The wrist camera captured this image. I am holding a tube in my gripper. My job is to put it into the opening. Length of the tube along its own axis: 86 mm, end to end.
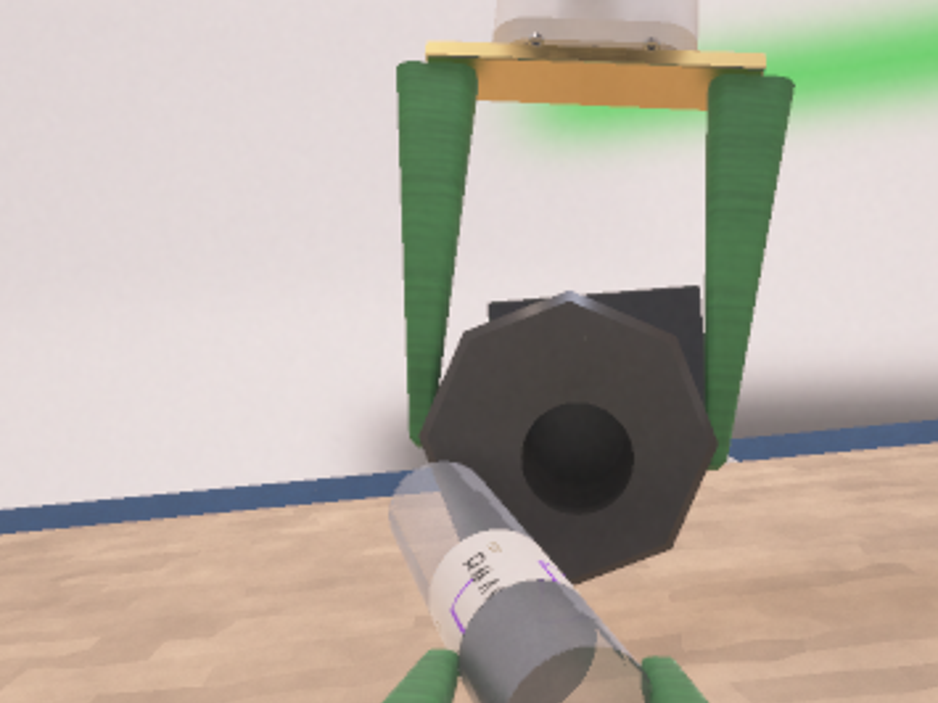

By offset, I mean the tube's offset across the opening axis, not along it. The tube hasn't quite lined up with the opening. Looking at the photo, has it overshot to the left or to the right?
It has overshot to the left.
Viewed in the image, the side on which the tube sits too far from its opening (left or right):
Left
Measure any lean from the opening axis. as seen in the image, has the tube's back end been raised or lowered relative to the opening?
it's been lowered.
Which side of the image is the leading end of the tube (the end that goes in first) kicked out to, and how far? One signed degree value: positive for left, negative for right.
22°
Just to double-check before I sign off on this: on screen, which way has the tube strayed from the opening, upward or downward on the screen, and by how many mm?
Downward, 11 mm
